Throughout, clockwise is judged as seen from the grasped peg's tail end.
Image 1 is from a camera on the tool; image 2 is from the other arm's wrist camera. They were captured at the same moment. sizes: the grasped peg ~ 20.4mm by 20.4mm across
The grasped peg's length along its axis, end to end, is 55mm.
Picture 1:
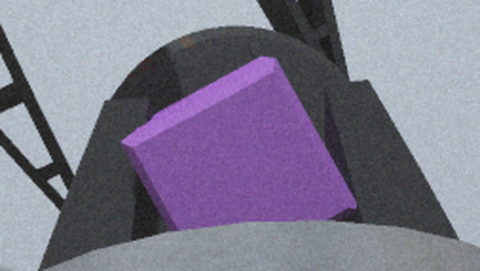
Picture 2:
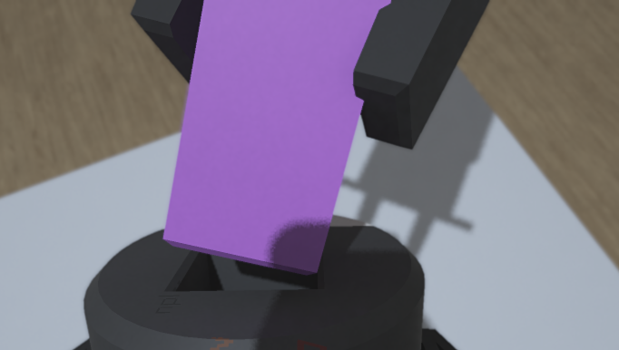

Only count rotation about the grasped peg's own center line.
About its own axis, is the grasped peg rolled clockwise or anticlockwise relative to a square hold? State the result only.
anticlockwise
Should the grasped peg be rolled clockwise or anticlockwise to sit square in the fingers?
clockwise
